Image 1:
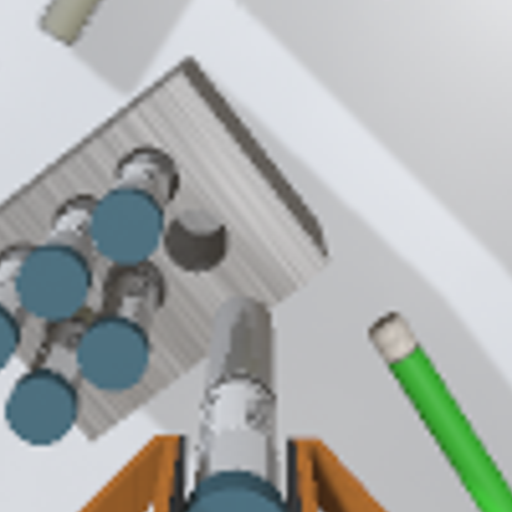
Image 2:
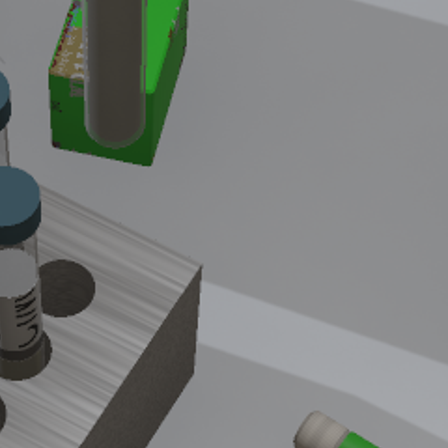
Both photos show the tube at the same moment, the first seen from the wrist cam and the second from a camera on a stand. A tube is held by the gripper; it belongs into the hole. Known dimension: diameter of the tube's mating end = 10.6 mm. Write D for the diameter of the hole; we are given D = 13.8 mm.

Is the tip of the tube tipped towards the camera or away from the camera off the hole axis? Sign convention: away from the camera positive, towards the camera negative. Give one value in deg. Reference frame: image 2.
0
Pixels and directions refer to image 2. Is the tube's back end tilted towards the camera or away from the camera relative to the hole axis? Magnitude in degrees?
0 degrees
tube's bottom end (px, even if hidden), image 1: [242, 323]
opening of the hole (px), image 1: [196, 241]
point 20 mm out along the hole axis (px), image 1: [192, 261]
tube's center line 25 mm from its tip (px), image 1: [241, 363]
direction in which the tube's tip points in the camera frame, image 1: [-0.02, -0.28, 0.96]
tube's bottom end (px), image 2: [115, 126]
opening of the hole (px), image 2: [61, 288]
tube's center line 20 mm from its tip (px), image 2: [114, 54]
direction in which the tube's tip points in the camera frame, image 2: [0.01, 0.53, 0.85]
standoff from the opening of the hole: 54 mm
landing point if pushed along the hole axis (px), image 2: [114, 287]
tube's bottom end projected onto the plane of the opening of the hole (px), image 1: [243, 258]
